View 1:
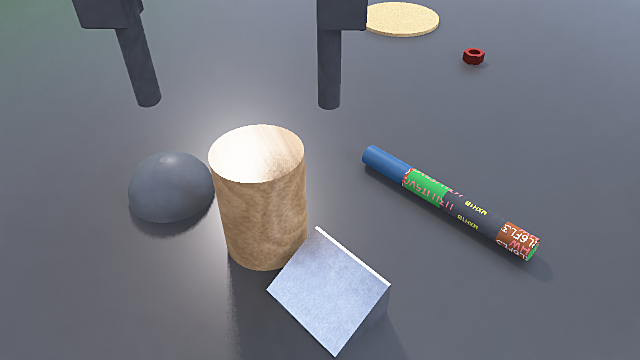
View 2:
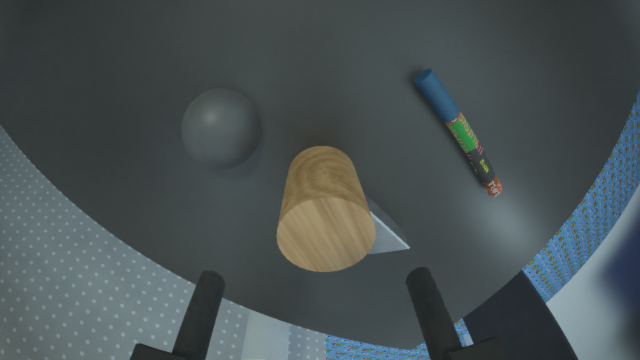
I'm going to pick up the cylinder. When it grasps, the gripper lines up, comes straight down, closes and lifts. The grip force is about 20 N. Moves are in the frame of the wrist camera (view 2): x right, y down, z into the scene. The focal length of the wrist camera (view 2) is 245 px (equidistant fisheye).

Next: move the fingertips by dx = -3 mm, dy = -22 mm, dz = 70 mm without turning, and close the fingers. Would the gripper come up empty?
No.

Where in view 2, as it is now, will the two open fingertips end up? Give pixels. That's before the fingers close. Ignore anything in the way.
[254, 214] and [371, 212]

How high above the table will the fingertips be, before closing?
34 mm
